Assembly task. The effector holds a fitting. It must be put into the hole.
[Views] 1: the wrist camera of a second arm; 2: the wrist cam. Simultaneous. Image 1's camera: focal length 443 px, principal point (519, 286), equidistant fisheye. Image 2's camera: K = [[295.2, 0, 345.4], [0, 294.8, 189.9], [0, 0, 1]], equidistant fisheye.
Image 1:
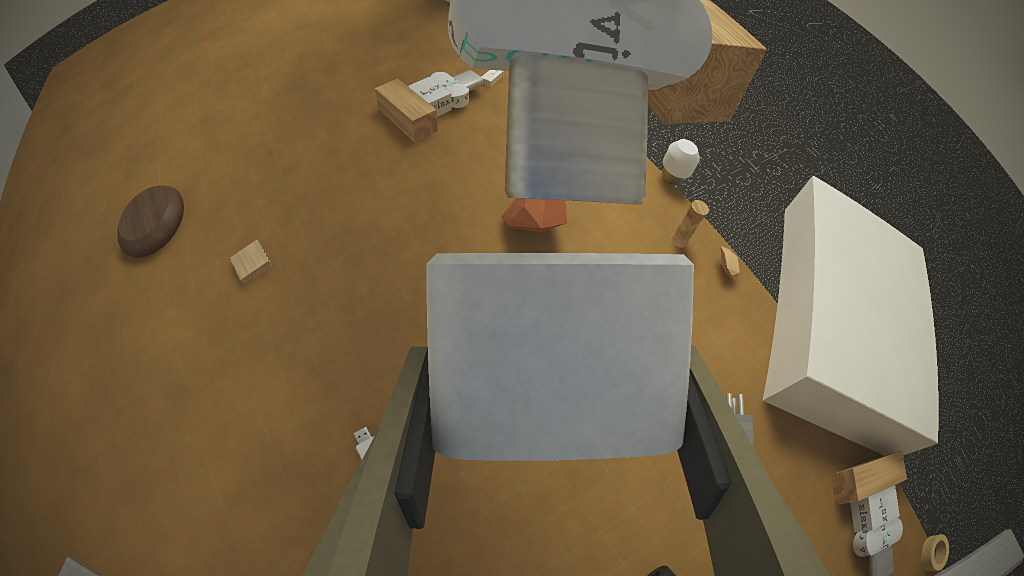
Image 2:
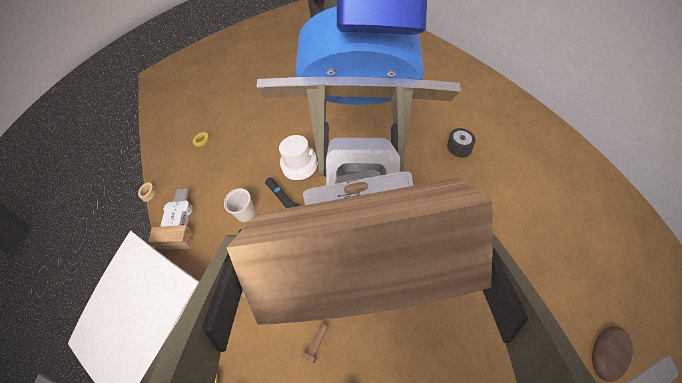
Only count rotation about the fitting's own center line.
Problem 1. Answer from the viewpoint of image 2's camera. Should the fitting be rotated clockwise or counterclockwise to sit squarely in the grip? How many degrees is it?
Clockwise, 11 degrees
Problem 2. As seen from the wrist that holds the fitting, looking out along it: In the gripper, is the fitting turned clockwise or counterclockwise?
Counterclockwise
